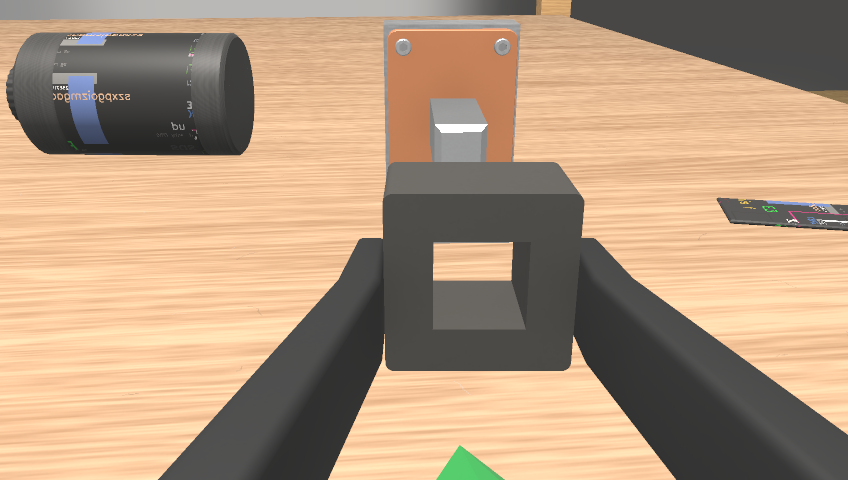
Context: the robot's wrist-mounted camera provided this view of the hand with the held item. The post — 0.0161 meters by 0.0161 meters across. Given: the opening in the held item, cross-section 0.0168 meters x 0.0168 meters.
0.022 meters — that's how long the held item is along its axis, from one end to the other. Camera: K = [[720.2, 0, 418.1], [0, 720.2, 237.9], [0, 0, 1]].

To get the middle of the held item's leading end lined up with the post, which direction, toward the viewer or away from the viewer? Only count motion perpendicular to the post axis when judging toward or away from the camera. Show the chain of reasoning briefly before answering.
Leading end at (472, 242), post at (461, 151)
Gap along the axis ≈ 76.9 mm
Pushed straight on, it lands at (449, 145)
Its miss has a component of 8.9 px toward the viewer
Scale that way ≈ 3.18 px/mm
Offset = 8.9 / 3.18 = 2.8 mm
Final answer: away

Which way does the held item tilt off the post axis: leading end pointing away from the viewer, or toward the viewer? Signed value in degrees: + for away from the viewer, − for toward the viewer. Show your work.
If it were straight, the held item would be seen about 23° from end-on
It's seen about 21° from end-on
Its rear end leans 23 - 21 = 2° toward the viewer, so its leading end points away from the viewer
Final answer: 2
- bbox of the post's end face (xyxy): [441, 132, 481, 170]
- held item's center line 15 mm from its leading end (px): (477, 271)
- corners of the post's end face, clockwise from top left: (441, 132), (481, 132), (480, 170), (441, 170)
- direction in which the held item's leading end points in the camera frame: [0.00, -0.35, 0.94]
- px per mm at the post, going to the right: 3.3
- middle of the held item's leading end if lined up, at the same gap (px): (489, 251)
